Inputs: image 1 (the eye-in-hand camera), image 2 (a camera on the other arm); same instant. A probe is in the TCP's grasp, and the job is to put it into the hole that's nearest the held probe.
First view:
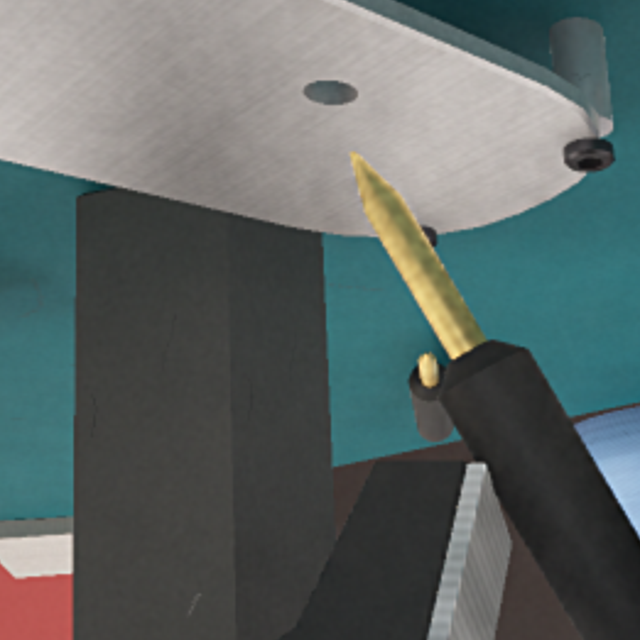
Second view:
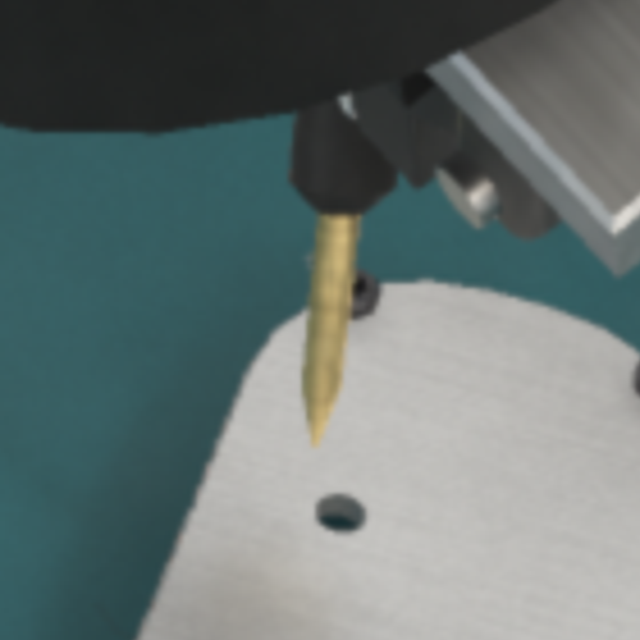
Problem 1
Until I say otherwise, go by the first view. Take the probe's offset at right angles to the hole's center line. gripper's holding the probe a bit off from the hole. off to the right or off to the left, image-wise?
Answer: to the right
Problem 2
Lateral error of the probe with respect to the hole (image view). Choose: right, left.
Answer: Right
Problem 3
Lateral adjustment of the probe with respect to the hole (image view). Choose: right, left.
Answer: Left
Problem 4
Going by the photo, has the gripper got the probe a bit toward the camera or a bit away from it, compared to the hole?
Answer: A bit toward the camera, 2.7 mm.
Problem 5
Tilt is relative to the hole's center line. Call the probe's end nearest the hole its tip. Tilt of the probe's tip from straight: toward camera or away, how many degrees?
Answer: Toward, 7°
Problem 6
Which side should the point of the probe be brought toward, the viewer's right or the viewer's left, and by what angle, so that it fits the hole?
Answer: The viewer's right, 26°
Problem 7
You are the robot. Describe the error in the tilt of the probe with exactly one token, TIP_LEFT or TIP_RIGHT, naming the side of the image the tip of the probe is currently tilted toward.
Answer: TIP_LEFT
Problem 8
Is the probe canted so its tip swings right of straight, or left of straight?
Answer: Left
